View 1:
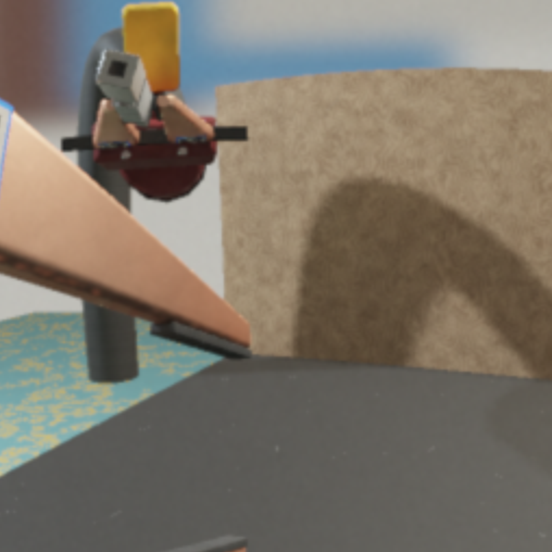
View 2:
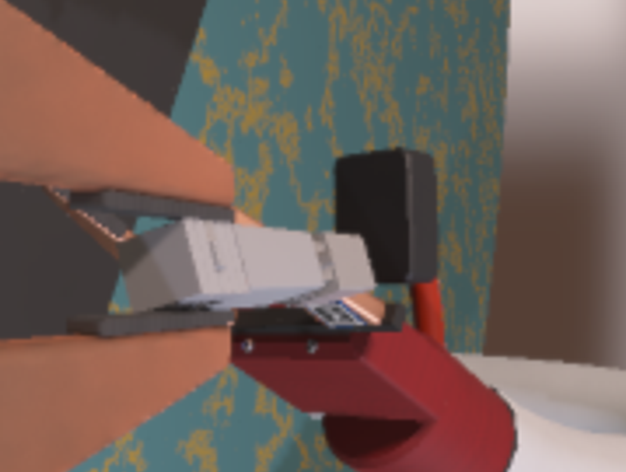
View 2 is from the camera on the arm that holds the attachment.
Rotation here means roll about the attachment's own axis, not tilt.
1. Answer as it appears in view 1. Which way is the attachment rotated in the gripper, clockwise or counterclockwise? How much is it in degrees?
clockwise, 18°
